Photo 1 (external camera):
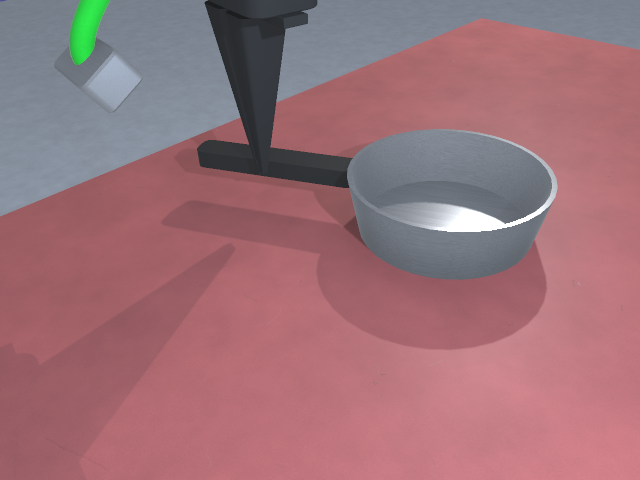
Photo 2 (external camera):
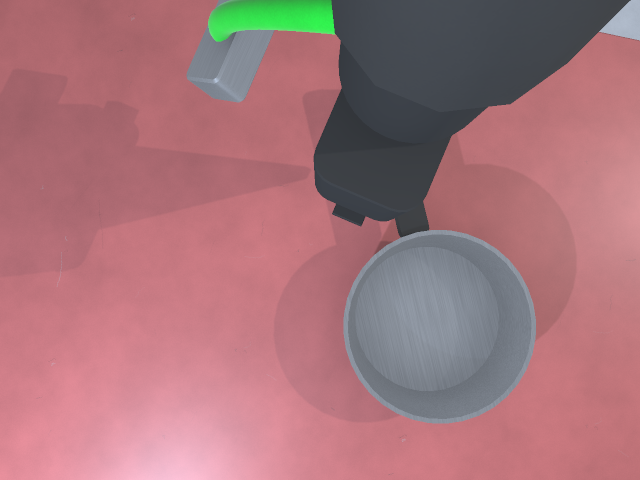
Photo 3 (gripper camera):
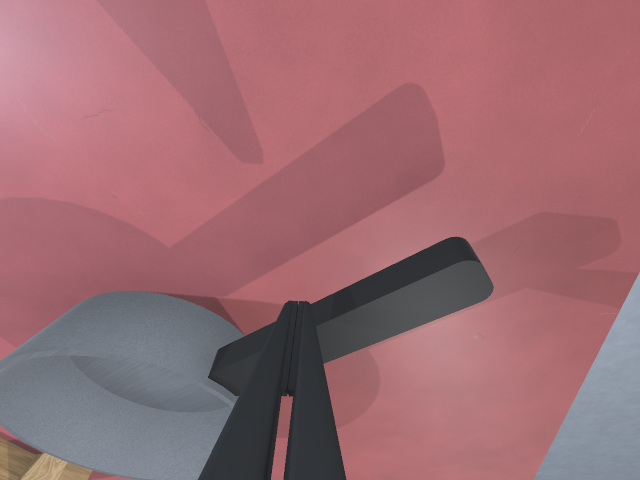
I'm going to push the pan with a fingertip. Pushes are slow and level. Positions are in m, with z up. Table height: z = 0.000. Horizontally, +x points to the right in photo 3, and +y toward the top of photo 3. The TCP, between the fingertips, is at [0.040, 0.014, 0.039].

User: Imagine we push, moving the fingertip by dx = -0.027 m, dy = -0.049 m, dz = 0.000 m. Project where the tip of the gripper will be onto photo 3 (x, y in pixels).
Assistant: [247, 374]

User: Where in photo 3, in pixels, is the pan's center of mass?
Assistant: [164, 377]

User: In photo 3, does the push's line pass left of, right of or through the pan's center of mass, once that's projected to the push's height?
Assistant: Right of it

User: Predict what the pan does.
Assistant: It slides, and turns clockwise by about 10° (seen from above).

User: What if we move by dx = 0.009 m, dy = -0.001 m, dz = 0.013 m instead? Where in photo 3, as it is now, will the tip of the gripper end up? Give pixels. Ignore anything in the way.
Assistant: [320, 333]

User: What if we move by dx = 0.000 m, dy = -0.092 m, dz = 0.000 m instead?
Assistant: [305, 421]
